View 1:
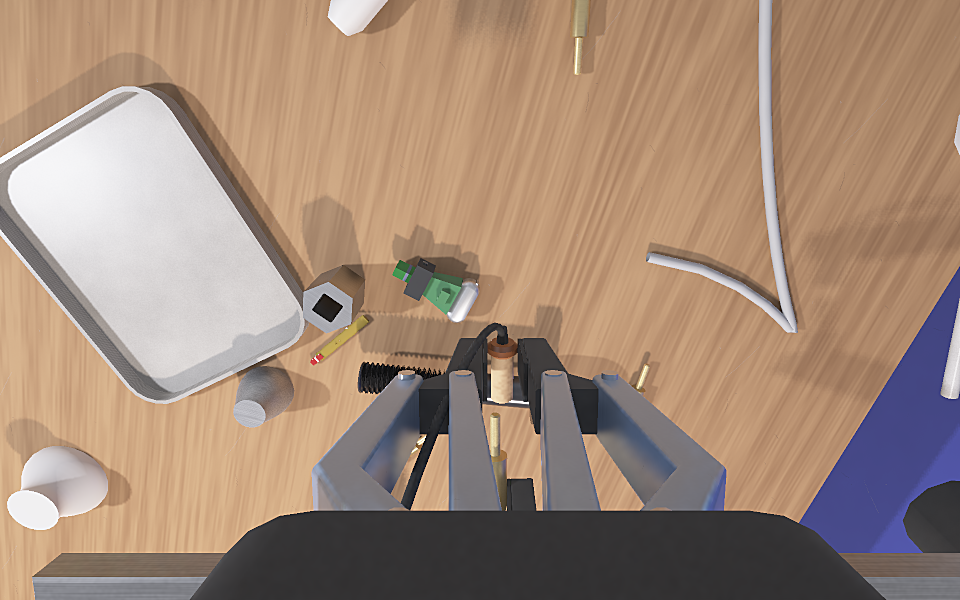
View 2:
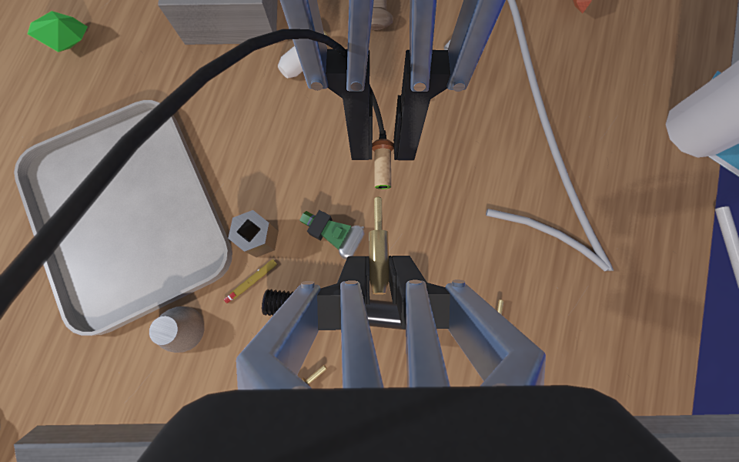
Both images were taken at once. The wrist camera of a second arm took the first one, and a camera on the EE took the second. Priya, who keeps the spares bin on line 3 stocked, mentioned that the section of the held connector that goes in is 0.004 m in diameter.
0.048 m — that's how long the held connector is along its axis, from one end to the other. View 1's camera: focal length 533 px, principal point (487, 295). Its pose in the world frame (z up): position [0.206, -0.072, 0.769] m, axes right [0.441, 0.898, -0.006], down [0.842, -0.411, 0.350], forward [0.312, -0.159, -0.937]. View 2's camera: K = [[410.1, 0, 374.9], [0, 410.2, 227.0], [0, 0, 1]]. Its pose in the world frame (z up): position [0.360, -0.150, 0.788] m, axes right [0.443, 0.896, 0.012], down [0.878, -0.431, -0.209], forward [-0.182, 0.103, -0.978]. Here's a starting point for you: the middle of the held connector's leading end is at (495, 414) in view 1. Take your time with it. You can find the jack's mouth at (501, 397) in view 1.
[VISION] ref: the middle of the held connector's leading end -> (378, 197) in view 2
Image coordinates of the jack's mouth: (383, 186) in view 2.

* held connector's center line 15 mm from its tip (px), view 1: (495, 448)
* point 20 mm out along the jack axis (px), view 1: (501, 439)
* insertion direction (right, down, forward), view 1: [0.00, -0.92, -0.38]
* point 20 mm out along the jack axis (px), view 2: (383, 225)
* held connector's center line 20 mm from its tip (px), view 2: (378, 236)
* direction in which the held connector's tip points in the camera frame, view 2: [-0.01, -0.96, 0.29]
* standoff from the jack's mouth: 6.2 mm
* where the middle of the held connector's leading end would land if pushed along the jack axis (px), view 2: (378, 185)
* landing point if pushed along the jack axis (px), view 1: (495, 400)
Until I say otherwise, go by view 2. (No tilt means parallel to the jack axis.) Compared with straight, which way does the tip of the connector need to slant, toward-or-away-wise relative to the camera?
Toward the camera
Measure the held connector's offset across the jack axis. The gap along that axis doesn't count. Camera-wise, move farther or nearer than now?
Farther
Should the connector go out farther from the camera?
Yes
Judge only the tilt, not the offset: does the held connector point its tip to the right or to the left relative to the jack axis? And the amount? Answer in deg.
left, 1°
